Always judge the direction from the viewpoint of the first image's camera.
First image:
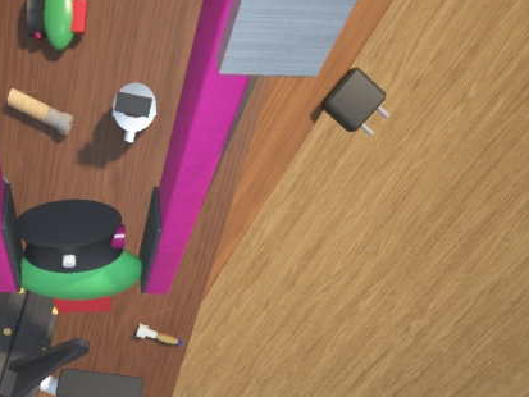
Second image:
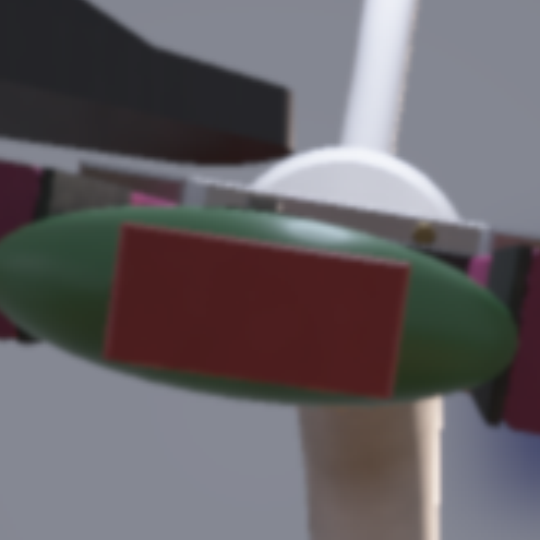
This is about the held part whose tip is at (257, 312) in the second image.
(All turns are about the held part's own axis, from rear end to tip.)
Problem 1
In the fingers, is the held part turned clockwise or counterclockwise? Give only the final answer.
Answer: clockwise
